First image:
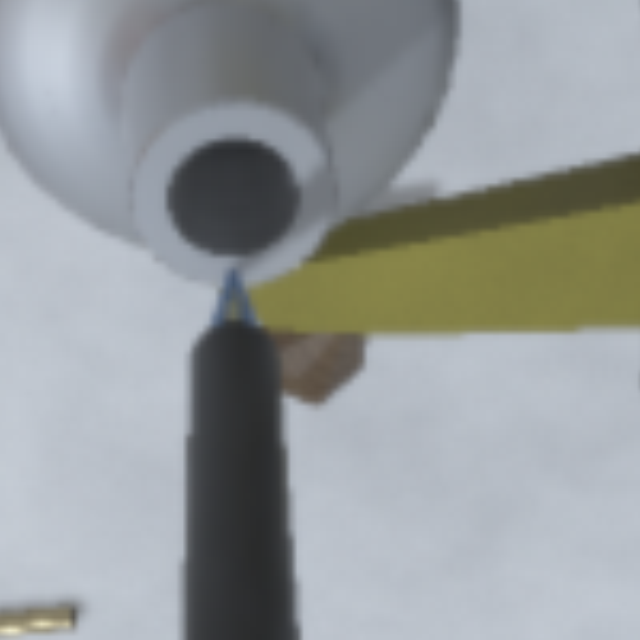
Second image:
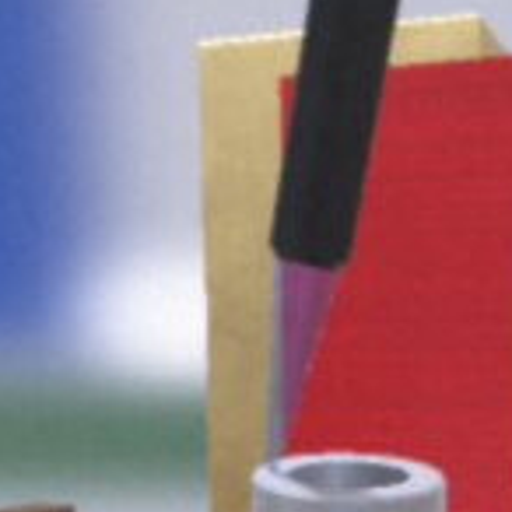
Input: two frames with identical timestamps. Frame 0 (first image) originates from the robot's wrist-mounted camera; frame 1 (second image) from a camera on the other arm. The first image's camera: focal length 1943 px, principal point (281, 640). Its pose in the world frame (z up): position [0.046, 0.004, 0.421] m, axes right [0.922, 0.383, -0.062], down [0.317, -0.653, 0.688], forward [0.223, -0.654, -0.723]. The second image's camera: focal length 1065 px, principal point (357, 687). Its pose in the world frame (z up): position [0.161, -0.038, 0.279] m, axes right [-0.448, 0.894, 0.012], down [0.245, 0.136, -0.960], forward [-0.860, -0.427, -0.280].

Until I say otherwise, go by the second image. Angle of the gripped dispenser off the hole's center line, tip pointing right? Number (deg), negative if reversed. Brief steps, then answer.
Tip at (271, 467)
30 mm back along its center line: (331, 126)
If it were straight, that would be at (268, 117)
The difference has a component of 63.0 px right
At about 11.66 px/mm, that's 63.0 / 11.66 = 5.4 mm
Its rear end leans asin(5.4 / 30) = 10° that way, so its tip points left
Answer: -10

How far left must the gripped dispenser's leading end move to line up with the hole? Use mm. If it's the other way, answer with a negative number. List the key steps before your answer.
Tip at (271, 467), hole at (349, 474)
Gap along the axis ≈ 0.3 mm
Pushed straight in, it lands at (271, 470)
Its miss has a component of 78.3 px left
Scale that way ≈ 10.36 px/mm
Offset = 78.3 / 10.36 = 7.6 mm
Answer: -7.6

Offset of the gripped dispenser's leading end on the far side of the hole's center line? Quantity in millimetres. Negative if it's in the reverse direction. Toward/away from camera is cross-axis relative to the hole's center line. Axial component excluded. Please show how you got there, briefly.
The second image: tip at (271, 467), hole at (349, 474)
The first image: tip at (232, 274), hole at (233, 198)
Let g be the gap along the axis, d the offset away from the second image's camera, and s the offset to the right in the second image
s ≈ -7.6 mm
In the second image it looks 0.4 mm out along the axis: 0.98 g + 0.22 d + 0.01 s = 0.4
In the first image it looks -0.8 mm across the axis (right is positive): -1.0 d - 0.03 s = -0.8
Solving: g = 0.3 mm, d = 1.0 mm
Answer: 1.0
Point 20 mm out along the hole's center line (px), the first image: (246, 322)
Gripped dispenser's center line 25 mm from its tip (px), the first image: (235, 390)
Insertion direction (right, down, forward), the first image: [-0.07, -0.67, 0.74]
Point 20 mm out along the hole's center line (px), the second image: (354, 250)
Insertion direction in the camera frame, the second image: [-0.03, 0.91, 0.41]
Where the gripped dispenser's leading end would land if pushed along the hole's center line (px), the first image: (232, 273)
